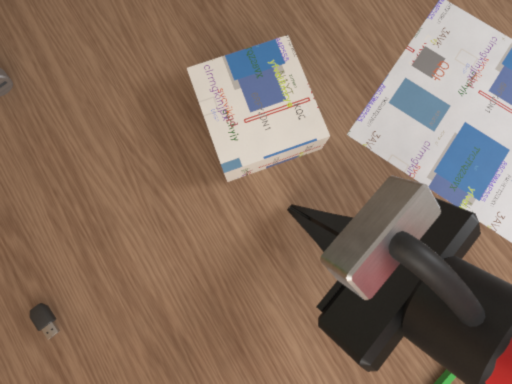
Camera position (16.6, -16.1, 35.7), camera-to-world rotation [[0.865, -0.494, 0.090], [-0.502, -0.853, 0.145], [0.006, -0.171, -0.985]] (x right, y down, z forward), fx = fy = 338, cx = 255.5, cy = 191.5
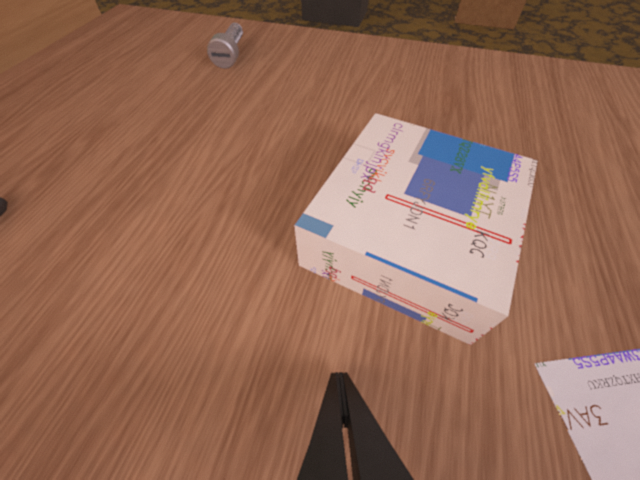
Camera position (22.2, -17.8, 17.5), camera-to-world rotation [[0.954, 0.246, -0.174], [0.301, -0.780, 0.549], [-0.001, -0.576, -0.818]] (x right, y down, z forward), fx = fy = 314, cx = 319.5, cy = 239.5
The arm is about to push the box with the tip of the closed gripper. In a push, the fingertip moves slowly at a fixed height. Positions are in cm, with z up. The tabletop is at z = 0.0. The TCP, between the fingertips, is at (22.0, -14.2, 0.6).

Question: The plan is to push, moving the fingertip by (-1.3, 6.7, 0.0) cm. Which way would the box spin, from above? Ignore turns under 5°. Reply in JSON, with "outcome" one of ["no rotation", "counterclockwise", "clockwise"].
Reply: {"outcome": "clockwise"}
